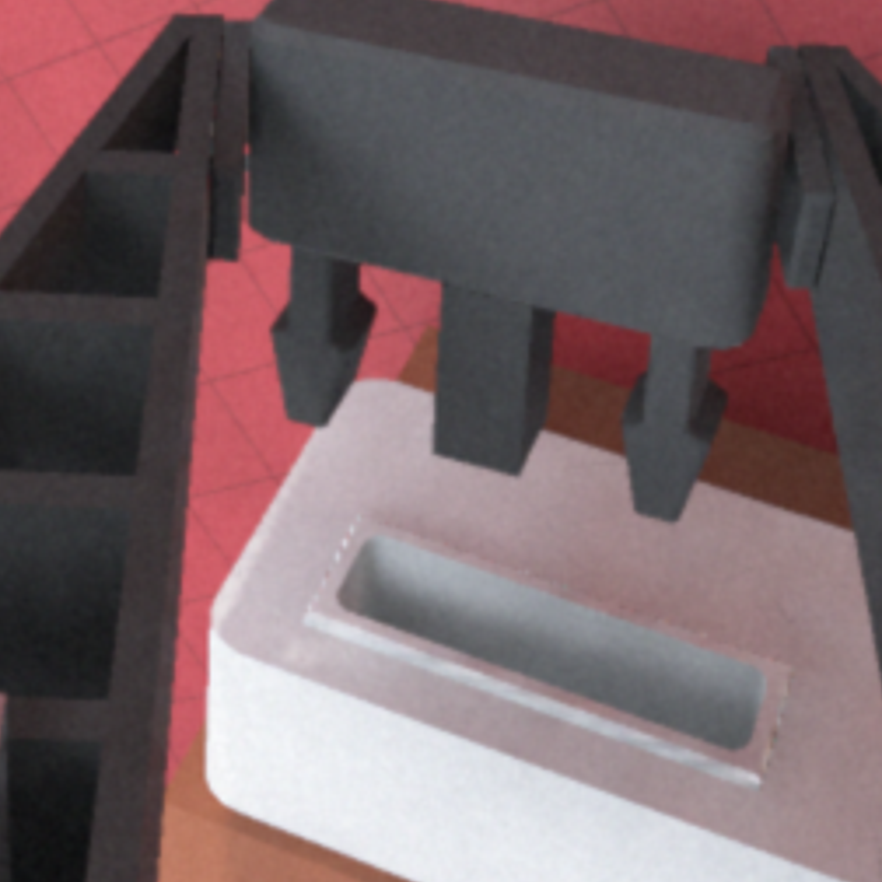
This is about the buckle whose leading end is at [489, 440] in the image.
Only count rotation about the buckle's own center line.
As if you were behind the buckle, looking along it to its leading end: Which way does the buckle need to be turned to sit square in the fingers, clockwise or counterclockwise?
Counterclockwise

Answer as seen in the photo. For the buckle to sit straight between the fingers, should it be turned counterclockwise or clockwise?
Counterclockwise
